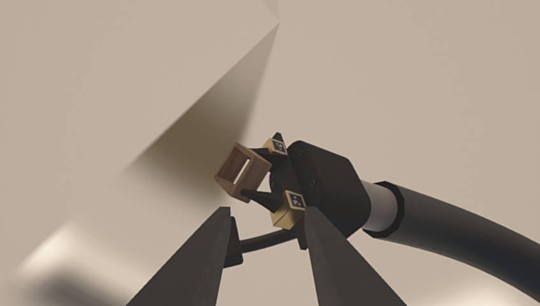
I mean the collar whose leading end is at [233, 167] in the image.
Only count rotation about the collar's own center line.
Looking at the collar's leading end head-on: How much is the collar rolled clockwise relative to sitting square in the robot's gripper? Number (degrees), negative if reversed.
-27.8

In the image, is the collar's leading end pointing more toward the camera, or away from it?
toward

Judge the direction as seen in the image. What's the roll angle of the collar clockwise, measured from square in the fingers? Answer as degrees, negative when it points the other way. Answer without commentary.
-27.8
